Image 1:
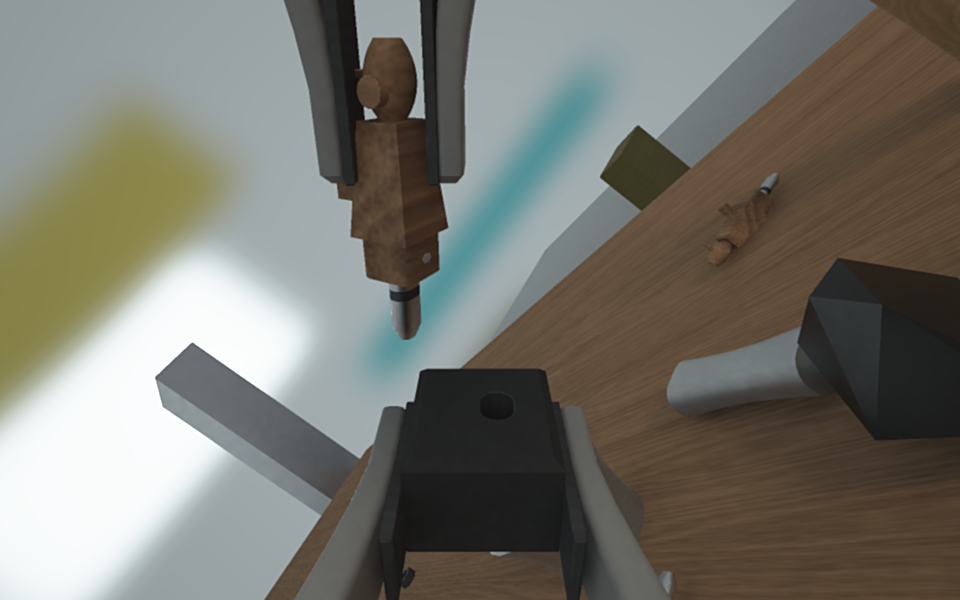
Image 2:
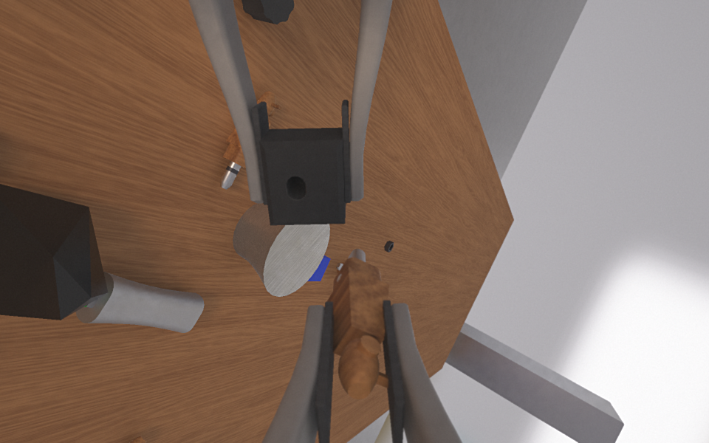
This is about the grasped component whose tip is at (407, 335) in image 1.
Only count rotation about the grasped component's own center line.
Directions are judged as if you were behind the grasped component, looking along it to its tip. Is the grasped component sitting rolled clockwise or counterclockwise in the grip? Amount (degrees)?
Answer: Clockwise, 29°

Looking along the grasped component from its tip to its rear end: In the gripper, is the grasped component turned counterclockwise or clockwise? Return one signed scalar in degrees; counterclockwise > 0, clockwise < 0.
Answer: +29

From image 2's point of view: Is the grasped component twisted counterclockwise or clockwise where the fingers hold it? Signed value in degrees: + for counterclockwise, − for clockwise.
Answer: -29

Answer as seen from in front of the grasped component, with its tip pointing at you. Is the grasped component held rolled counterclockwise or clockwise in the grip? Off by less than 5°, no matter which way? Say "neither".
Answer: Counterclockwise
